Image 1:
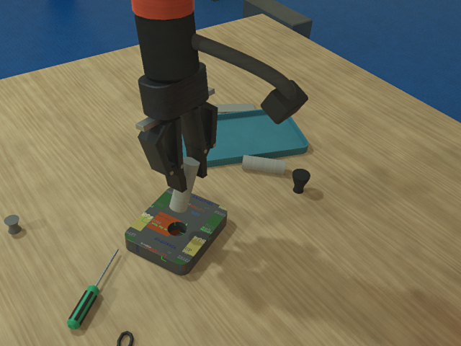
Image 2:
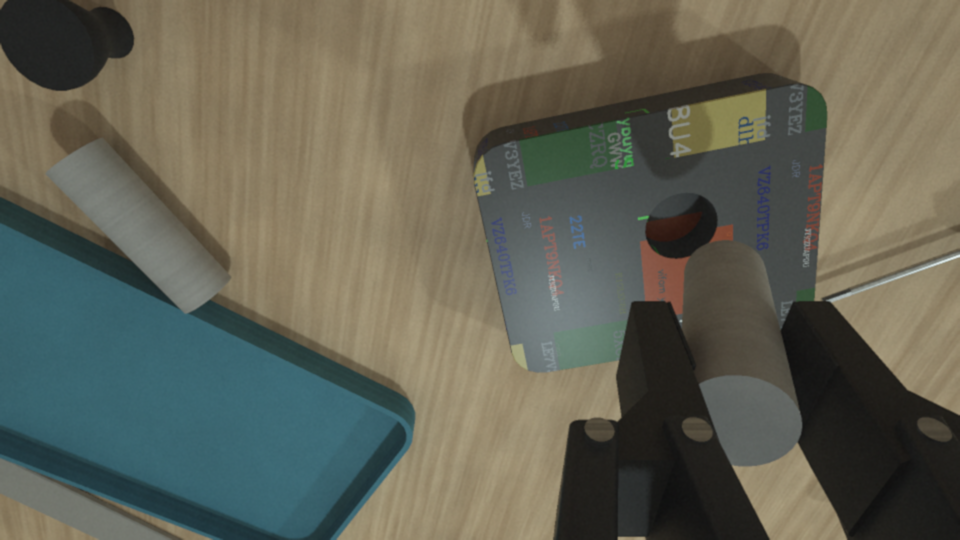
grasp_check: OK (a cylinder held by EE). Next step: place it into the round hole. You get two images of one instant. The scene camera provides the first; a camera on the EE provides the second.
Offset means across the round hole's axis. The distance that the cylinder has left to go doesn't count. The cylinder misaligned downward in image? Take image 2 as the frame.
No
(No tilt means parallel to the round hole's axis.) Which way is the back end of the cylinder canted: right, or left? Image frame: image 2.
It's canted left.
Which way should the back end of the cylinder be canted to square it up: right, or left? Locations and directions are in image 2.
It should be canted right.
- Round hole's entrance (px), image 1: [177, 228]
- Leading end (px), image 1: [178, 207]
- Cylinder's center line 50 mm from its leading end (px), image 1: [188, 170]
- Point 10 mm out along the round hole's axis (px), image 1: [177, 223]
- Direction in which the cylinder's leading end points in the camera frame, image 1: [-0.28, 0.86, 0.42]
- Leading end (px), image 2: [723, 274]
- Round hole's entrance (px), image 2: [681, 226]
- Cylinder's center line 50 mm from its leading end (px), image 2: [734, 385]
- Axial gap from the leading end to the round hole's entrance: 0.0364 m
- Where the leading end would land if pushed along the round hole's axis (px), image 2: [681, 222]
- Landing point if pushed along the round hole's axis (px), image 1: [178, 229]
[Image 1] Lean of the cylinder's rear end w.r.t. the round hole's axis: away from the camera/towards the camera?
Away
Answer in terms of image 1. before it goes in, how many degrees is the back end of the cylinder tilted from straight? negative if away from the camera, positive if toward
-13°
